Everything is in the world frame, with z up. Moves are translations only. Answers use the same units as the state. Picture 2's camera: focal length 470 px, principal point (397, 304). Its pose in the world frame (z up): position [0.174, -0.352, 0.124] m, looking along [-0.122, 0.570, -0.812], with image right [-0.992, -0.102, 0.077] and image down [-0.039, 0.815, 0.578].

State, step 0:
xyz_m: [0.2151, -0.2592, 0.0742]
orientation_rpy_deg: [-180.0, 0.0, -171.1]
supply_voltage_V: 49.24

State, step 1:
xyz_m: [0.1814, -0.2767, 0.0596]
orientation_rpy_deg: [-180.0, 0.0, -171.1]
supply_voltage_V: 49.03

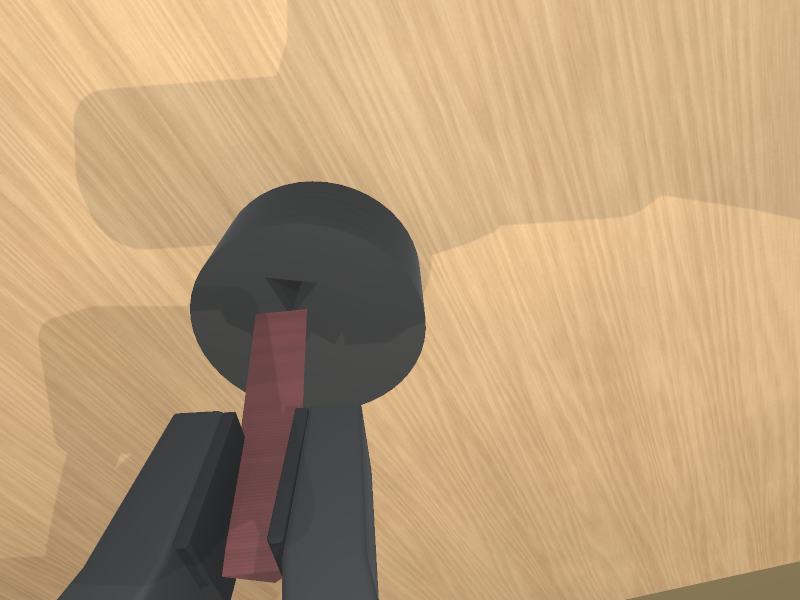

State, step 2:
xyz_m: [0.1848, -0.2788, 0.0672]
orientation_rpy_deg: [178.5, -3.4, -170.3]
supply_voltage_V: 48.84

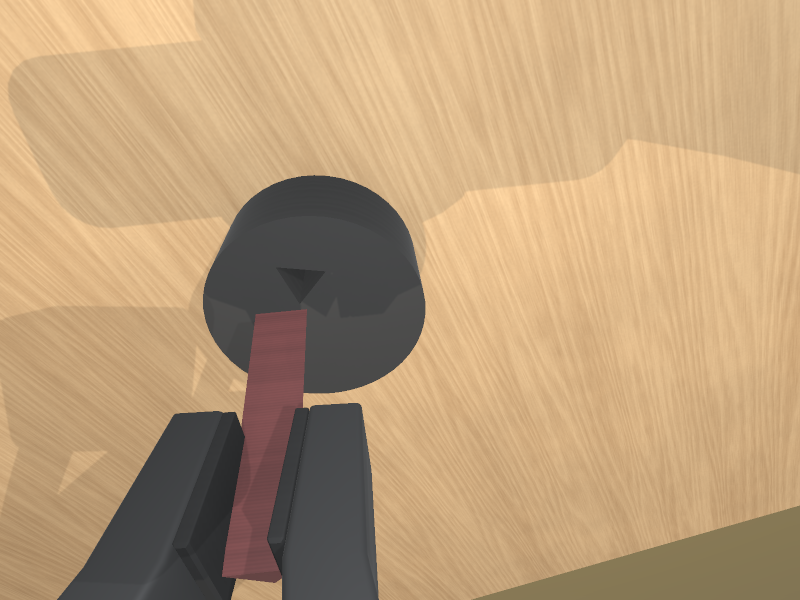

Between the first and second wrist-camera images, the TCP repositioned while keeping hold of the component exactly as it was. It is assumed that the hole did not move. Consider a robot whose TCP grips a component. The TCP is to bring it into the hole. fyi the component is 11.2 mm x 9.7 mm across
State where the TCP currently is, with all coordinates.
[0.1848, -0.2788, 0.0672]
